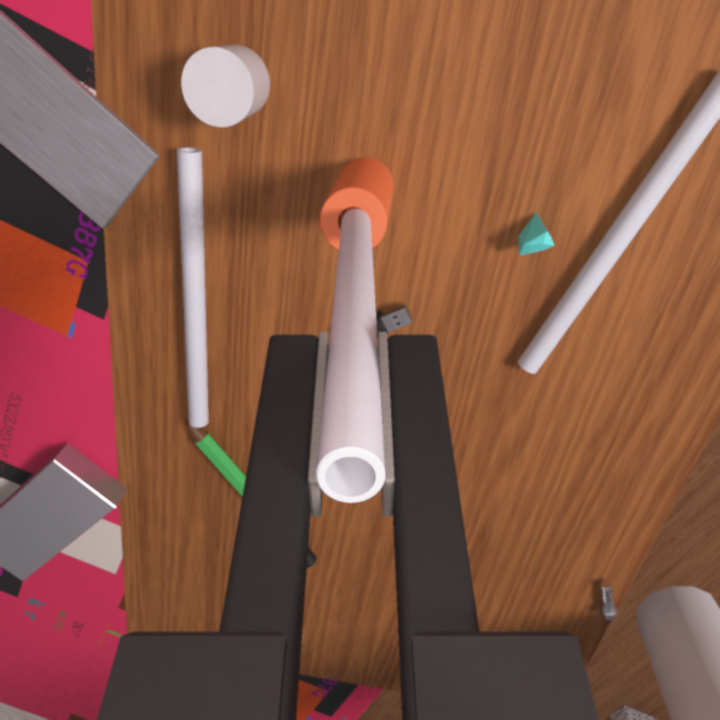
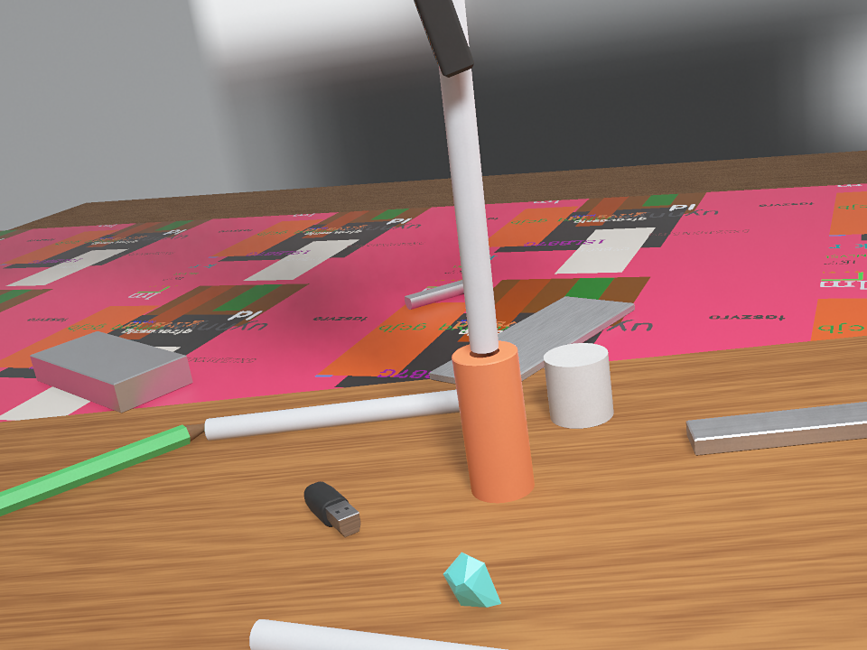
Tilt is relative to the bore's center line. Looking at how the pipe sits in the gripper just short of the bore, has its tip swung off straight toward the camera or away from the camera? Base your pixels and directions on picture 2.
Its tip has swung 5.0° away from the camera.
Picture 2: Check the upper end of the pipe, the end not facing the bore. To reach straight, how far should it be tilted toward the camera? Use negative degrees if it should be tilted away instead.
-5.0°
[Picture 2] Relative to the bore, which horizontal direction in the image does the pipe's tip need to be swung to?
Right
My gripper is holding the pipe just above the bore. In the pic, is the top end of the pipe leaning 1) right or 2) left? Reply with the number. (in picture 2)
1
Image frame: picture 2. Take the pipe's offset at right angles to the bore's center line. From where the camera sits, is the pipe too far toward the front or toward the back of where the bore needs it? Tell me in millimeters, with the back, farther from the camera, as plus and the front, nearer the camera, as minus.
-1 mm
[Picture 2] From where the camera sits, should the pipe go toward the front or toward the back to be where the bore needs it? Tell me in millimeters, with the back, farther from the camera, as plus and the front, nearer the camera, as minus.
+1 mm
